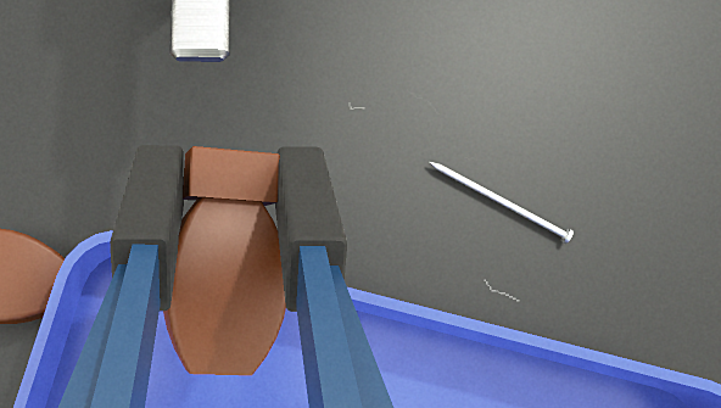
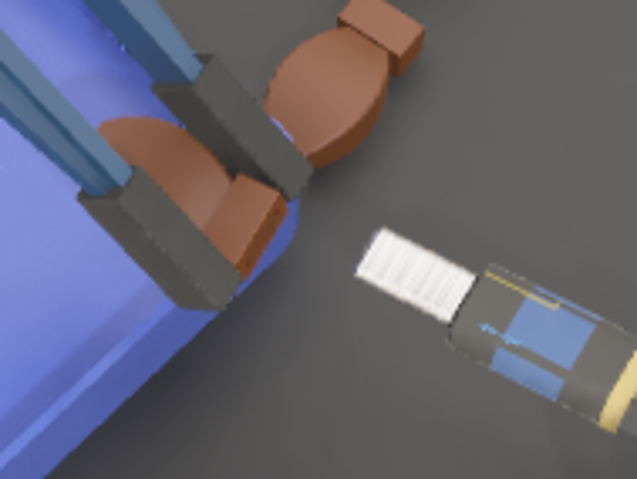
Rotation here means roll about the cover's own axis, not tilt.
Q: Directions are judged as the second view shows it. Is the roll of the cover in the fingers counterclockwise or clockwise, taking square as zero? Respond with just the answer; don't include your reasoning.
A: Counterclockwise
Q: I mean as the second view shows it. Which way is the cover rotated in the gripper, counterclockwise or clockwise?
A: Counterclockwise
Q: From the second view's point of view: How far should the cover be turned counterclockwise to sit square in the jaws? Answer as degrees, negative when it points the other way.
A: -11
